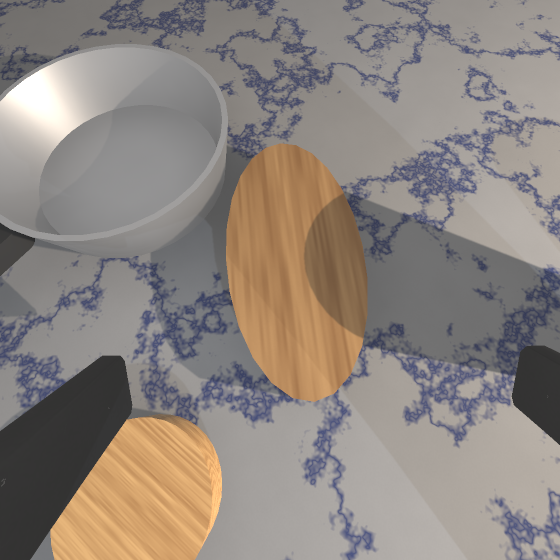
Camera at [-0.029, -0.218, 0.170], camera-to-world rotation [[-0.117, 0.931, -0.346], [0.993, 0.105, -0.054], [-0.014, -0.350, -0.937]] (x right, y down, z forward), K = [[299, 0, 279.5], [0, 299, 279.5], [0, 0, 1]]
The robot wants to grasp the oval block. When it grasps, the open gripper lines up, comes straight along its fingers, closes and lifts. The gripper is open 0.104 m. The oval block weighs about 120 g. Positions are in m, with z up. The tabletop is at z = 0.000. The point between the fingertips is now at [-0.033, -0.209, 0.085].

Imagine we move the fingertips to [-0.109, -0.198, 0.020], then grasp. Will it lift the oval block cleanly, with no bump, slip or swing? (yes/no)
no

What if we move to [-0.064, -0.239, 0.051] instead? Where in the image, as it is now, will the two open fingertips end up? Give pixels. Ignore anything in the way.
[119, 297] and [368, 291]

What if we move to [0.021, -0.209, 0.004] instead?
[179, 511] and [406, 507]

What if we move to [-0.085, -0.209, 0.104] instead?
[150, 181] and [537, 171]

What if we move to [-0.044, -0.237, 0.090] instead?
[31, 327] and [412, 318]

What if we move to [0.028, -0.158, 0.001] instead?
[286, 544] and [518, 540]

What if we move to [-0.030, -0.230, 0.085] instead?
[48, 385] and [434, 376]
